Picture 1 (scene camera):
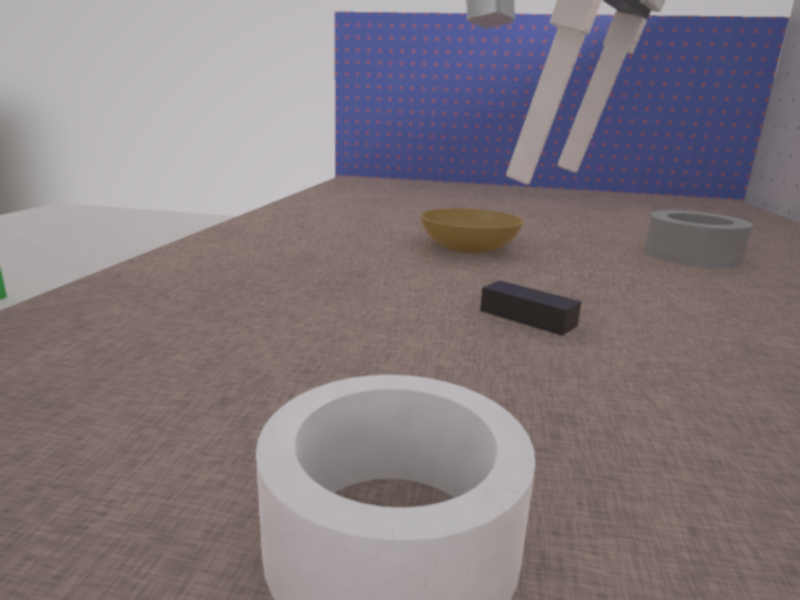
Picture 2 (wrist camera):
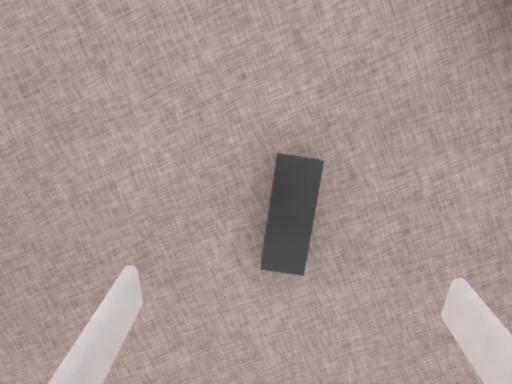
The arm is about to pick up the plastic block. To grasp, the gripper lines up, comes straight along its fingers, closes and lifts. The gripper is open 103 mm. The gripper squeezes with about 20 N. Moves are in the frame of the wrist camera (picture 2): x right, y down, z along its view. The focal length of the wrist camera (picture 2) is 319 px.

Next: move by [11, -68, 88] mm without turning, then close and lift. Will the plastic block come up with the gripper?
No.

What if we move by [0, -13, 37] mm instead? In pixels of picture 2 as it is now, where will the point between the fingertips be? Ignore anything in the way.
[282, 236]

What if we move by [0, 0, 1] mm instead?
[290, 289]
